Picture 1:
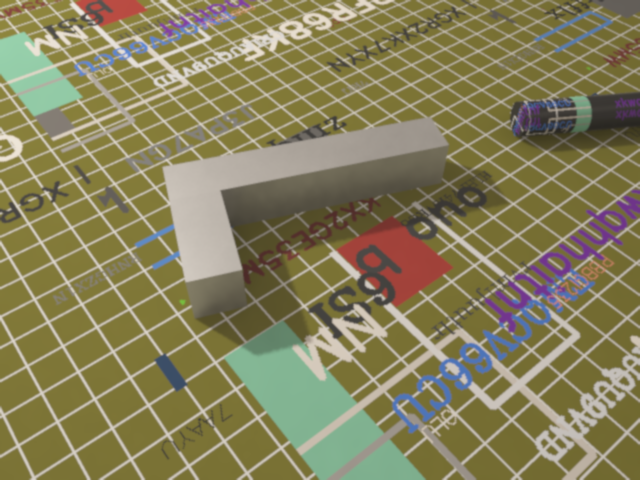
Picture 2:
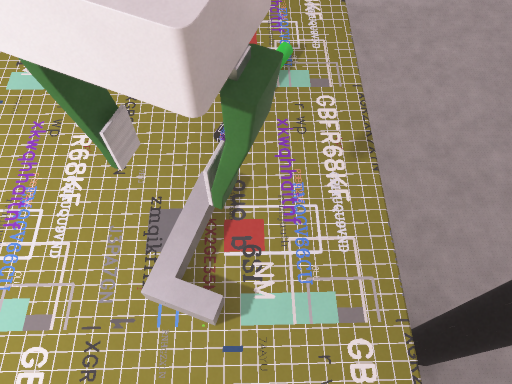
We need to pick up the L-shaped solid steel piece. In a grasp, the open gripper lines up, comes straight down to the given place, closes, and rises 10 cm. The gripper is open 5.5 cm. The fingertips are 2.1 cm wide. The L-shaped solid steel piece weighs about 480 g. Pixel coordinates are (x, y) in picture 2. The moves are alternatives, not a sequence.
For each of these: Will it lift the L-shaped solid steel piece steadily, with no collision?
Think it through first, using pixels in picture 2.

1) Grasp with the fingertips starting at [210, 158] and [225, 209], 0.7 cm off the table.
Way in: clear.
The fingers overlap it by 1.4 cm from their tips.
They meet a corner or a slope.
That's too steep for friction to hold.
Answer: No.

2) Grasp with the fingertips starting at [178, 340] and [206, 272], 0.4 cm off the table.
Way in: clear.
The fingers overlap it by 1.7 cm from their tips.
Width at the pads: 1.9 cm
Once gripped, the pads press on it head-on.
Weight: about 480 g
Center of mass: [188, 252], 4.0 cm horizontally from the middle of where it's gripped
The pads can hold that.
Answer: Yes.

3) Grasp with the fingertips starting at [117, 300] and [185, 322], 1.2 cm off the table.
Way in: a finger hits the L-shaped solid steel piece at [189, 306].
Answer: No.

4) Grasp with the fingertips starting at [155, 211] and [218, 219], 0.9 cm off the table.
Way in: clear.
The fingers overlap it by 1.2 cm from their tips.
Width at the pads: 2.1 cm
Once gripped, the pads press on it head-on.
Weight: about 480 g
Center of mass: [188, 252], 3.3 cm horizontally from the middle of where it's gripped
The pads can hold that.
Answer: Yes.

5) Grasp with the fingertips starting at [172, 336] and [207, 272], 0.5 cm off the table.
Way in: clear.
The fingers overlap it by 1.7 cm from their tips.
Width at the pads: 1.9 cm
Once gripped, the pads press on it head-on.
Weight: about 480 g
Center of mass: [188, 252], 3.9 cm horizontally from the middle of where it's gripped
The pads can hold that.
Answer: Yes.
